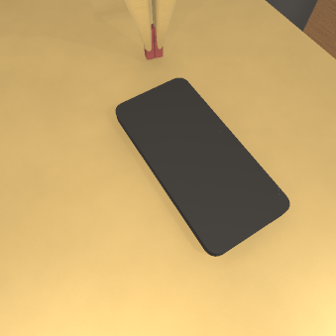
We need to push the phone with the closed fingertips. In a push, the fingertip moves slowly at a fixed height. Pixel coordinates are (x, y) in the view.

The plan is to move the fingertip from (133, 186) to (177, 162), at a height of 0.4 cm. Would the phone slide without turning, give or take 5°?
Yes.
